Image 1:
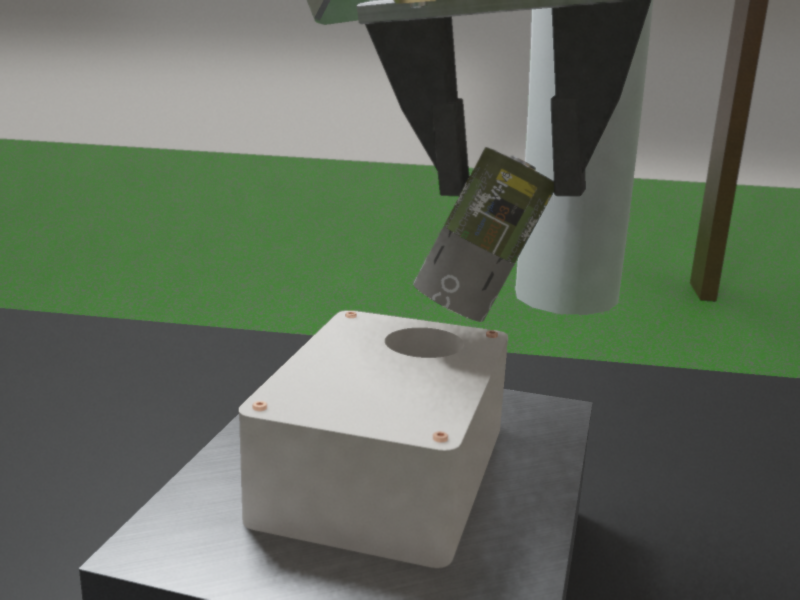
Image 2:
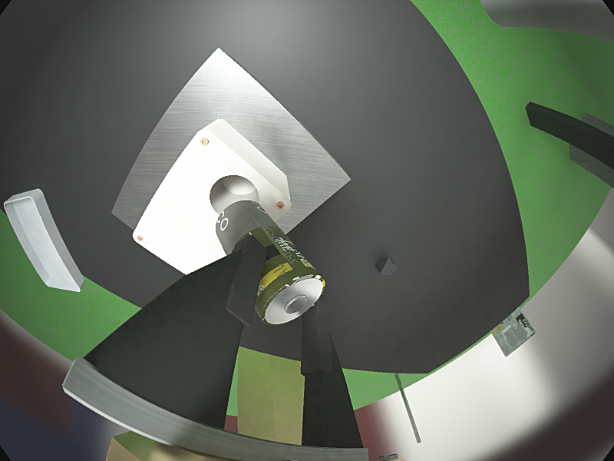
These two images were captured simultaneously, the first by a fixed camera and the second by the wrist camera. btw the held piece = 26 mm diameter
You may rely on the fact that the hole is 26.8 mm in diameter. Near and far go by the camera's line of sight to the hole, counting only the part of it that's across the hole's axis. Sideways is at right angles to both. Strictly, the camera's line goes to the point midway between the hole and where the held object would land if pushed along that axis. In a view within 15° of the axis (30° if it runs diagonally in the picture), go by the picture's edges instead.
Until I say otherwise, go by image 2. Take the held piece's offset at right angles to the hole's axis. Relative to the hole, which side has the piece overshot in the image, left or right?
Right
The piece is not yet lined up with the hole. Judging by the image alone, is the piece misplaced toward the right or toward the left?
Toward the right
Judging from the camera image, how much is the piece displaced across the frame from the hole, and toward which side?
6.3 mm toward the right
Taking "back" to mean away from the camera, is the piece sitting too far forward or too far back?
too far back
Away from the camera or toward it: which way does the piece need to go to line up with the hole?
toward
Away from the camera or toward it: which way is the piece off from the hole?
away
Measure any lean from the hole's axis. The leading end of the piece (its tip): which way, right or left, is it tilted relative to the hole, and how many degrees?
Left, 26°
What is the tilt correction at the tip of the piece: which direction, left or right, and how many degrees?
Right, 26°
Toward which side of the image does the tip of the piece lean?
Left
